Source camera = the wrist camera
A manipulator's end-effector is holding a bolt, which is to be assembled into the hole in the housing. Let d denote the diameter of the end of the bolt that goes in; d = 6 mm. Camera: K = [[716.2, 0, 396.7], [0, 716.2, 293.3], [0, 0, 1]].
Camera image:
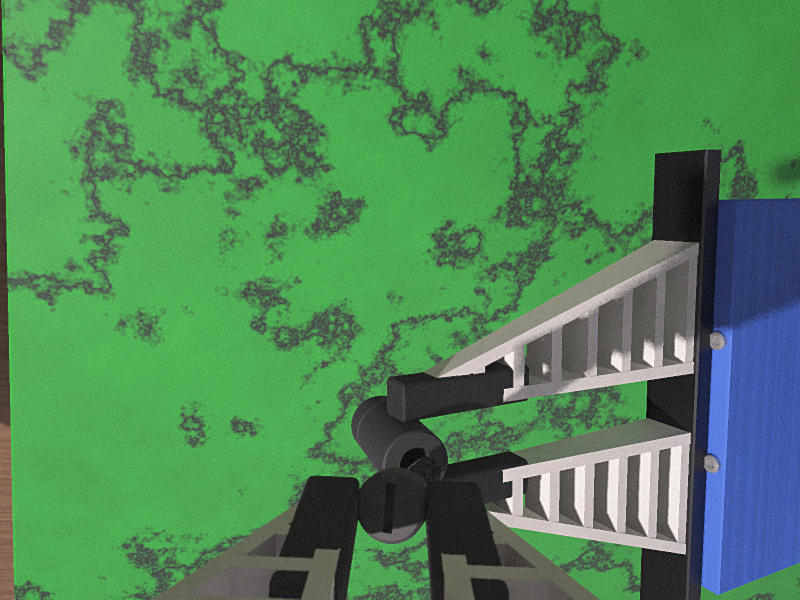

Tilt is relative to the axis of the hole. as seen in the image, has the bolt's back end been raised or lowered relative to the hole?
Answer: it's been raised.

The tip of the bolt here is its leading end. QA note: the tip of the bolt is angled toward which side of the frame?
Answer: Right

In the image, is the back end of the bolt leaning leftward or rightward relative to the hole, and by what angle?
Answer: Leftward, 28°

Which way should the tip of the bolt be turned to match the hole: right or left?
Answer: Left

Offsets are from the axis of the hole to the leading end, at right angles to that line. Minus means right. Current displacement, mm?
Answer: -1.7 mm

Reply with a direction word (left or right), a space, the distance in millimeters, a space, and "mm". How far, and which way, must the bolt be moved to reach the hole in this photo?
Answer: left 1.7 mm

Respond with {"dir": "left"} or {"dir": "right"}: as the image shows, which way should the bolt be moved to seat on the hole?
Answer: {"dir": "left"}
